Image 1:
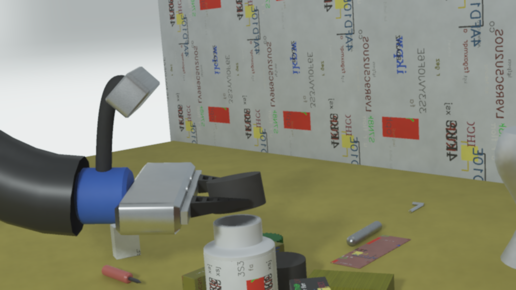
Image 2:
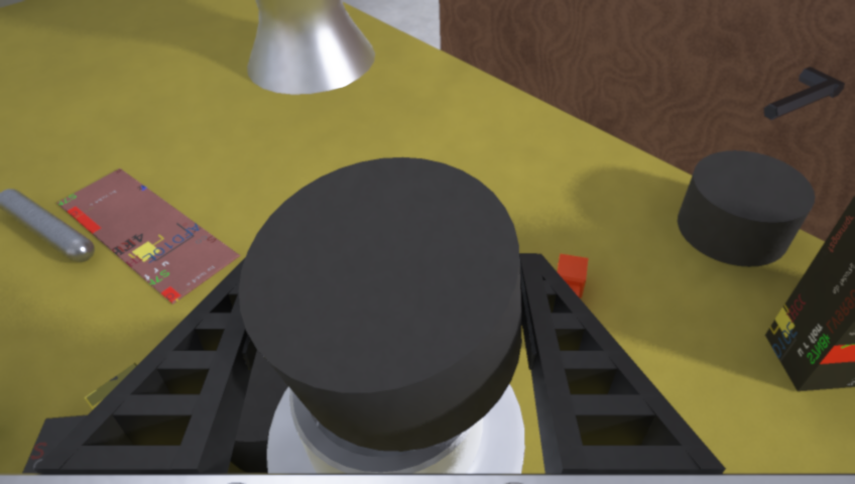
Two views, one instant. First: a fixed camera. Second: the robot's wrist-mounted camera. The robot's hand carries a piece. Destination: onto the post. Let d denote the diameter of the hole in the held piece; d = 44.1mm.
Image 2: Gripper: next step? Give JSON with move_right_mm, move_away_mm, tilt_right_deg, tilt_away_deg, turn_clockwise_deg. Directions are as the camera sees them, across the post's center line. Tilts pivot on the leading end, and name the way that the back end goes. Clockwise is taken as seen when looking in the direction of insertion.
{"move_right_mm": -5.1, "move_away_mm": -1.9, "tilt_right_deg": 7, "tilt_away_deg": 6, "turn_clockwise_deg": 0}
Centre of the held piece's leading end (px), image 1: [239, 207]
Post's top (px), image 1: [237, 220]
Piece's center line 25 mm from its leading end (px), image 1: [233, 179]
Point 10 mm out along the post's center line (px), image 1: [236, 209]
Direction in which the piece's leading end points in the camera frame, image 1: [0.19, 0.98, 0.06]
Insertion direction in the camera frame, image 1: [0.07, 0.98, 0.16]
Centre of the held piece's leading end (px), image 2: [404, 334]
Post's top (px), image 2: [386, 379]
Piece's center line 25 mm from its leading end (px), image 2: [378, 263]
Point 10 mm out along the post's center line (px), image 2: [381, 353]
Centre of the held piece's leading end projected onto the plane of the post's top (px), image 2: [408, 367]
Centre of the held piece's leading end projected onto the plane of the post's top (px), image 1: [240, 221]

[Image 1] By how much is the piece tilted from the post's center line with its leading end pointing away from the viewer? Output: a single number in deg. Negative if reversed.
-6

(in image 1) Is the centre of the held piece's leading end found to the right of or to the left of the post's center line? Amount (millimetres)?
Right, 2.5 mm

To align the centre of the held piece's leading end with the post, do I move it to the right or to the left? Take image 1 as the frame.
Left
